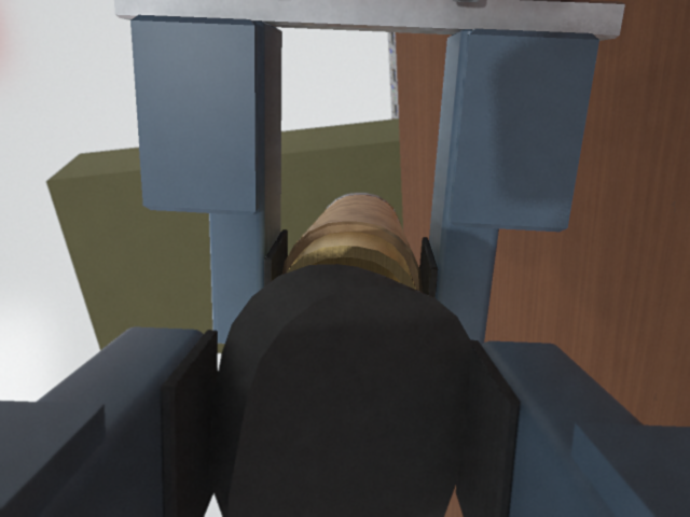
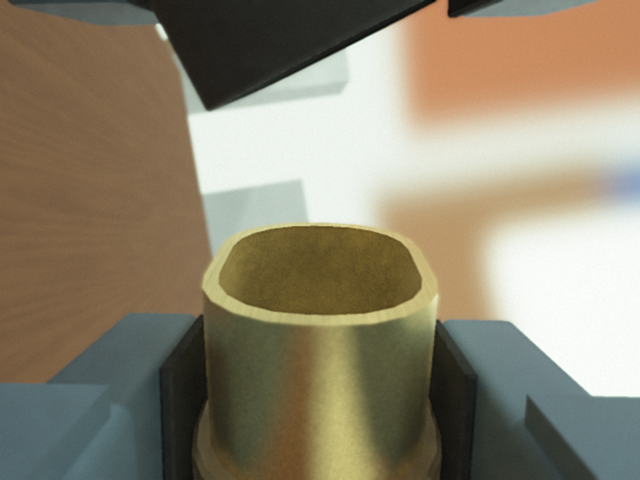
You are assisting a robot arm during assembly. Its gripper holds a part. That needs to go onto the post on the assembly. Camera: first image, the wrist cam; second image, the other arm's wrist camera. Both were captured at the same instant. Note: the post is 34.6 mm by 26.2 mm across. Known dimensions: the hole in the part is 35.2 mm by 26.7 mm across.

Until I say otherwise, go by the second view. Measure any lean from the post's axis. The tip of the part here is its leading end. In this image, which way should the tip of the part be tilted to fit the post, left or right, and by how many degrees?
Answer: Left, 26.6 degrees
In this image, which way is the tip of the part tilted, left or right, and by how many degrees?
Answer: Right, 26.6 degrees
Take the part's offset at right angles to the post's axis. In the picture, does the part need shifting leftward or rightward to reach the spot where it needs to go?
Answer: It needs shifting leftward.
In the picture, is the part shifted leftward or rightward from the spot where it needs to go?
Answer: It's shifted rightward.
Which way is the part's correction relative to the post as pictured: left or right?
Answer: Left
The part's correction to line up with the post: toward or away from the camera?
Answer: Toward
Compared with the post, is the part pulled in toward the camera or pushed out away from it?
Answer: Pushed out
